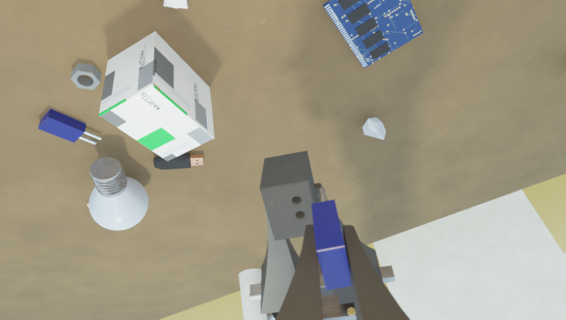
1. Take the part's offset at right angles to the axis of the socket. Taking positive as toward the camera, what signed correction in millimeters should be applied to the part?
-4 mm

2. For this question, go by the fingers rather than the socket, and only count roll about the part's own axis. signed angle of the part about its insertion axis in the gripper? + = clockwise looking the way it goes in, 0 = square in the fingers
-12.7°

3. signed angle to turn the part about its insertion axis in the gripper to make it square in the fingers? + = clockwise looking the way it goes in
+12.7°

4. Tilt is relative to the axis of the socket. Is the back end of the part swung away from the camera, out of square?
No

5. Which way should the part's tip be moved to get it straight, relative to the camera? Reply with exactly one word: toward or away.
toward

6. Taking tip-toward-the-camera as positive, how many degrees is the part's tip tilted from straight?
-2.8 degrees

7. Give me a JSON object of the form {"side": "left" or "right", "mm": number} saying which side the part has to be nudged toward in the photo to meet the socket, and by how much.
{"side": "left", "mm": 11}

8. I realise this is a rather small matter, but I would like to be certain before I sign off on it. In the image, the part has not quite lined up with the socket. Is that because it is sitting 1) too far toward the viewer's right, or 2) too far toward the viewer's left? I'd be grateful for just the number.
1

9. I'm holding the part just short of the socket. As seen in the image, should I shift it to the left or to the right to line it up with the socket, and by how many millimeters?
To the left, 11 mm
